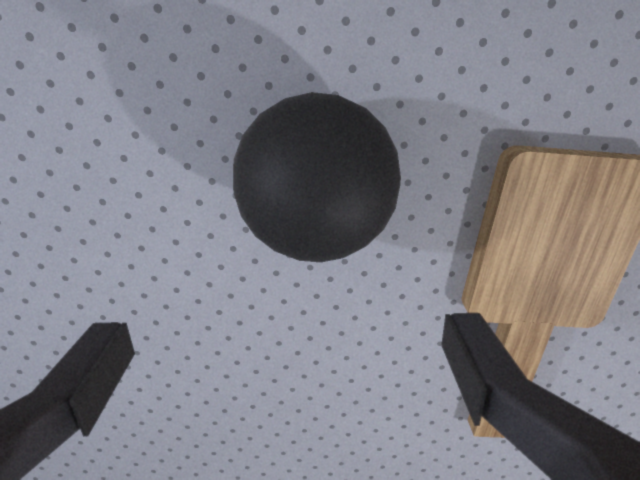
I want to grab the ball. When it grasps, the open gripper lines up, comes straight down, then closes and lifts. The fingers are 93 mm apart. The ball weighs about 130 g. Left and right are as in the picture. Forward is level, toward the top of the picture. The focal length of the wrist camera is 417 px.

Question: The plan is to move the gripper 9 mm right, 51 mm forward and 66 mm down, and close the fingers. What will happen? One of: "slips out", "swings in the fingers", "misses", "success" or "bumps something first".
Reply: slips out
